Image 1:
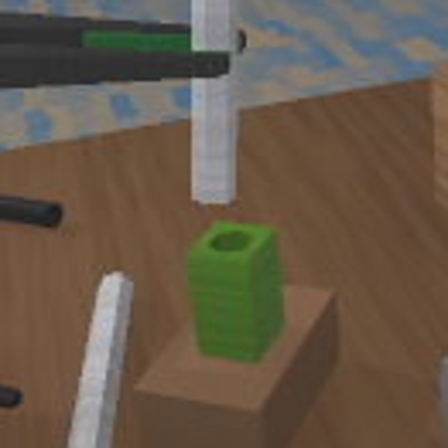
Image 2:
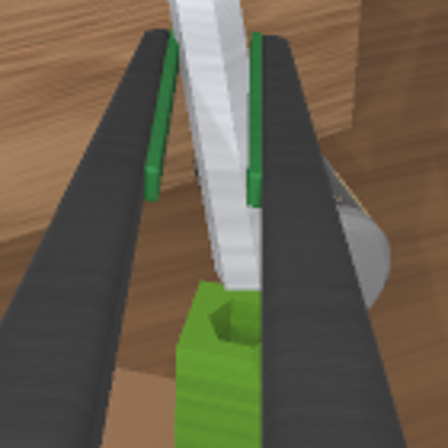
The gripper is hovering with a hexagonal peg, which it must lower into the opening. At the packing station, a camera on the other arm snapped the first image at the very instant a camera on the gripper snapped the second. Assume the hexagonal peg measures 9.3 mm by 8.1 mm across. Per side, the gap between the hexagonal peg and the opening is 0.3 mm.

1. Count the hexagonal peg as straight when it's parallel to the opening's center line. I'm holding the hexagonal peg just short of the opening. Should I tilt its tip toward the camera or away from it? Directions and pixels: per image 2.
Away from the camera.
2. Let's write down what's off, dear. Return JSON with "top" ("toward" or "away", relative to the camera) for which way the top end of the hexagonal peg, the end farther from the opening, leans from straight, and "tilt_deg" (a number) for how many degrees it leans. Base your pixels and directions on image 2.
{"top": "away", "tilt_deg": 4}
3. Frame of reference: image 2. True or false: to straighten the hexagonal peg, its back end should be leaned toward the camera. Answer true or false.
true
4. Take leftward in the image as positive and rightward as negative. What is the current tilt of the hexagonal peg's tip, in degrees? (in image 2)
-11°
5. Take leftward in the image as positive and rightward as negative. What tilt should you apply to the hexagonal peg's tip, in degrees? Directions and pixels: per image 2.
11°
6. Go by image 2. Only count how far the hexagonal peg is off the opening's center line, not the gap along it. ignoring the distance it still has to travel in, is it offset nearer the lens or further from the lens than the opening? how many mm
nearer the lens, 2 mm
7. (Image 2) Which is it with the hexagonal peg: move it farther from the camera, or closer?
Move it farther from the camera, 2 mm.
